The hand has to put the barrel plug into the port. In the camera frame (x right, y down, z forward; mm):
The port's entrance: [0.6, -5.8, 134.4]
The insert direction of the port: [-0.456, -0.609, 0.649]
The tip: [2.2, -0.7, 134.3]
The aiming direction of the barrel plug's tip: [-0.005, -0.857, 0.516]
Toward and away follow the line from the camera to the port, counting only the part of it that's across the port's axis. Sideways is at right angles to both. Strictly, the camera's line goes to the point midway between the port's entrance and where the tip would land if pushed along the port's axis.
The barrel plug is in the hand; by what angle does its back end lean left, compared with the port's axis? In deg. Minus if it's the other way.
31
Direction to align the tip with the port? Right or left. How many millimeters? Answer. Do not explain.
right, 1.9 mm
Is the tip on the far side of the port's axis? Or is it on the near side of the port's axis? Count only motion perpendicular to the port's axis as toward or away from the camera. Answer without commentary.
far side
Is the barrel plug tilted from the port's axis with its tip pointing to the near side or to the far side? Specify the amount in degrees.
near side, 3 deg
